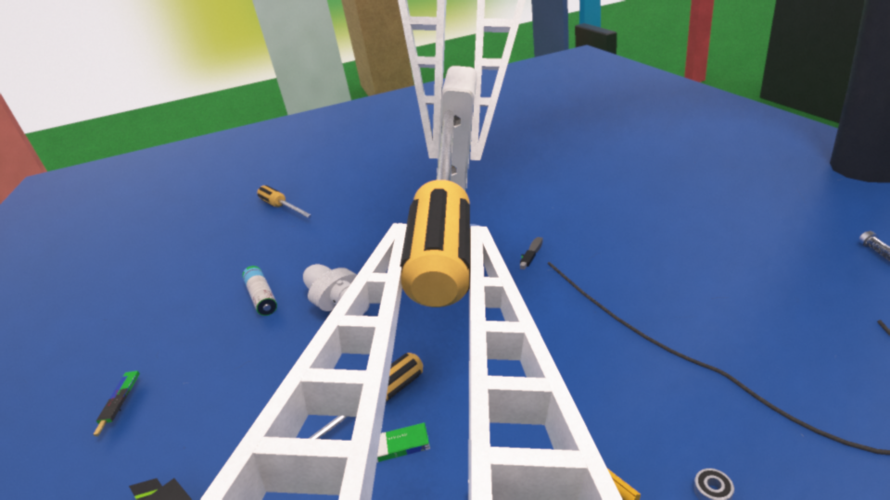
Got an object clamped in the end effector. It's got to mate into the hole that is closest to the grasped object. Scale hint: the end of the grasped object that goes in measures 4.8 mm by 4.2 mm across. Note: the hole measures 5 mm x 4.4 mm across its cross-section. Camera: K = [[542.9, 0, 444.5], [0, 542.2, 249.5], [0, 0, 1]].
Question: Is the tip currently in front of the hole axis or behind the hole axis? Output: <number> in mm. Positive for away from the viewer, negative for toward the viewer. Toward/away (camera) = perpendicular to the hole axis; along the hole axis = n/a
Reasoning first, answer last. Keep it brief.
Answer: Tip at (449, 114), hole at (455, 121)
Gap along the axis ≈ 0.5 mm
Pushed straight in, it lands at (449, 114)
Its miss has a component of 5.6 px toward the viewer
Scale that way ≈ 2.13 px/mm
Offset = 5.6 / 2.13 = 2.6 mm
Answer: -2.6
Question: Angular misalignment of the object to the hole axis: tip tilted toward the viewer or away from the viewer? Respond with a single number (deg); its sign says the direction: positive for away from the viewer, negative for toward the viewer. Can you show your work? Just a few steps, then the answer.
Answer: Tip at (449, 114)
50 mm back along its center line: (444, 169)
If it were straight, that would be at (435, 174)
The difference has a component of 6.6 px toward the viewer
At about 2.39 px/mm, that's 6.6 / 2.39 = 2.8 mm
Its rear end leans asin(2.8 / 50) = 3° that way, so its tip points away from the viewer
Answer: 3
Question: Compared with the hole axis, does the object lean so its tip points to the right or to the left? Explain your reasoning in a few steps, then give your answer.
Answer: Tip at (449, 114)
50 mm back along its center line: (444, 169)
If it were straight, that would be at (435, 174)
The difference has a component of 7.3 px to the right
At about 2.78 px/mm, that's 7.3 / 2.78 = 2.6 mm
Its rear end leans asin(2.6 / 50) = 3° that way, so its tip points to the left
Answer: left
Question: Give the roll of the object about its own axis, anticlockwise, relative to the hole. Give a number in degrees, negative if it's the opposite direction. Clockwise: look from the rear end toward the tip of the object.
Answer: -1
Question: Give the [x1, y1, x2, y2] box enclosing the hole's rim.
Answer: [450, 116, 460, 126]
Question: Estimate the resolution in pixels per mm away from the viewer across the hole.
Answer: 2.1
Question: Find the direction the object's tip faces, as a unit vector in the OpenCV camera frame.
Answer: [0.04, -0.59, 0.81]
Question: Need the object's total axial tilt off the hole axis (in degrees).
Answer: 4
